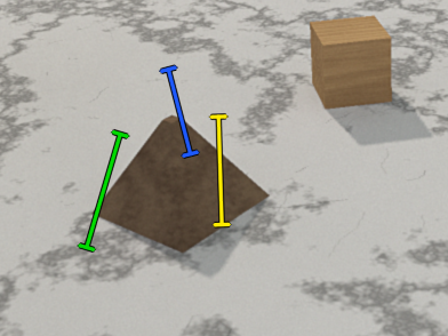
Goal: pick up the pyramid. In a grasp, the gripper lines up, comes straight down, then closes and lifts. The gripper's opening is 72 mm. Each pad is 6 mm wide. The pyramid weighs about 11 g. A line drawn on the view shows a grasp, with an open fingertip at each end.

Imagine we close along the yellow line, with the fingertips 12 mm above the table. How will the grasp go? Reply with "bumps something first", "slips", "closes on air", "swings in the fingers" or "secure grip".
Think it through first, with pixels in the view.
Open fingertips: (218, 116) and (221, 224)
Way in: clear.
The fingers overlap it by 9 mm from their tips.
They meet a corner or a slope.
That's too steep for friction to hold.
Answer: slips
